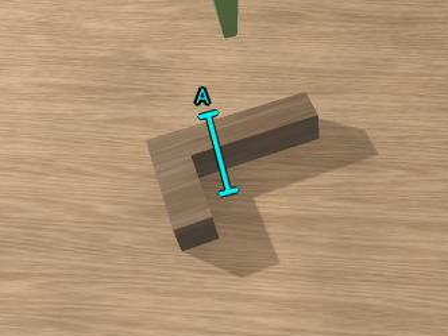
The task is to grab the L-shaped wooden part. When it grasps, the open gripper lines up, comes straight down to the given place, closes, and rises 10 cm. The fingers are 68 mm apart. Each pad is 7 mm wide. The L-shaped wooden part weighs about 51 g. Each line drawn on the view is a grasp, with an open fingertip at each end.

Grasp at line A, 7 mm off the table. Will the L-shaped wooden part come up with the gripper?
Yes.
